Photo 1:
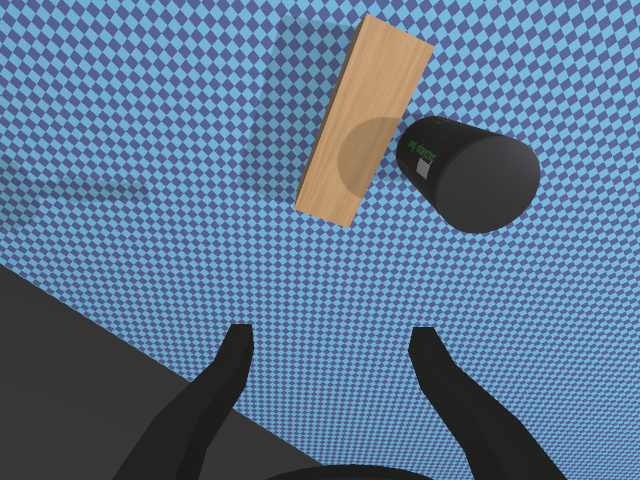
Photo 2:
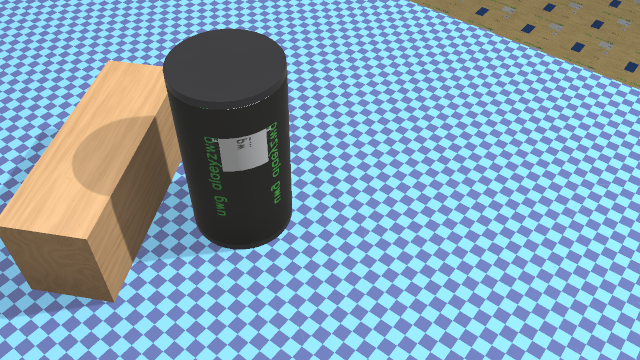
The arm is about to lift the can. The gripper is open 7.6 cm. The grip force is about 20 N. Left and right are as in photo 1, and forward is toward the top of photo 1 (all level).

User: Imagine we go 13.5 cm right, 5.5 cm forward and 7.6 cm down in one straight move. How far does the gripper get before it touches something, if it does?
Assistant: All the way
